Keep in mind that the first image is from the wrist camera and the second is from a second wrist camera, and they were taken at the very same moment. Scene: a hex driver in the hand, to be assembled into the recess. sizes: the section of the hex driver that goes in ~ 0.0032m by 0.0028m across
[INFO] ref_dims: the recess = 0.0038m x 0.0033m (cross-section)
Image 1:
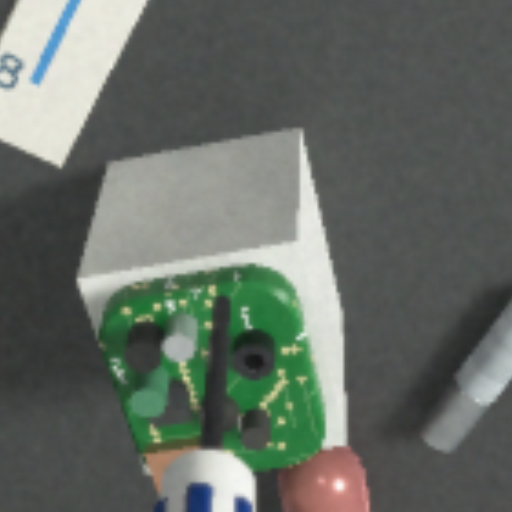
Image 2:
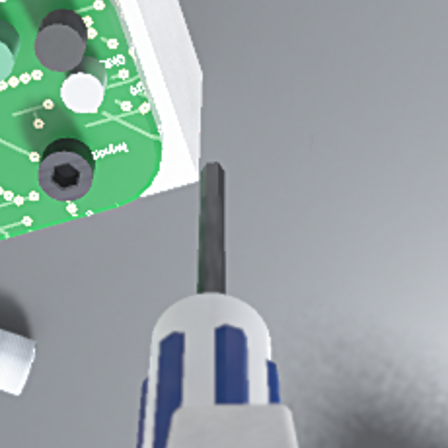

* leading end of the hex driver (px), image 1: [222, 301]
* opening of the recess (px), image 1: [253, 362]
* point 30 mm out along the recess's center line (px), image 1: [246, 477]
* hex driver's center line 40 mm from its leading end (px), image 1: [209, 469]
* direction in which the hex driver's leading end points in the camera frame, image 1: [0.02, -0.58, 0.81]
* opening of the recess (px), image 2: [65, 176]
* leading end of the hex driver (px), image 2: [212, 171]
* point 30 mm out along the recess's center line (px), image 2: [41, 278]
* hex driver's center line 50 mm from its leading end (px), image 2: [210, 380]
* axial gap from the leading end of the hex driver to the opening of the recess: 11.9 mm
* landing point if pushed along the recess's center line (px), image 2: [213, 135]
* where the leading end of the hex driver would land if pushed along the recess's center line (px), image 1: [226, 261]
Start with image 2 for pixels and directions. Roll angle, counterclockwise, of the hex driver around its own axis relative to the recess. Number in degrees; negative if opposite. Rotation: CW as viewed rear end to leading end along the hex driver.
-15
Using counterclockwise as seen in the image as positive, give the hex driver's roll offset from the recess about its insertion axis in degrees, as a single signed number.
-15
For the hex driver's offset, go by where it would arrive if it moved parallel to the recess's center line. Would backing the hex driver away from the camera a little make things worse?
No
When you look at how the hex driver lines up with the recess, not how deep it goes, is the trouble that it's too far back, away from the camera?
No
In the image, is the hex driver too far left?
No
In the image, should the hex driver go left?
Yes
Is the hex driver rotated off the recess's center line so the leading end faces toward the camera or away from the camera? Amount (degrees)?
toward, 1°
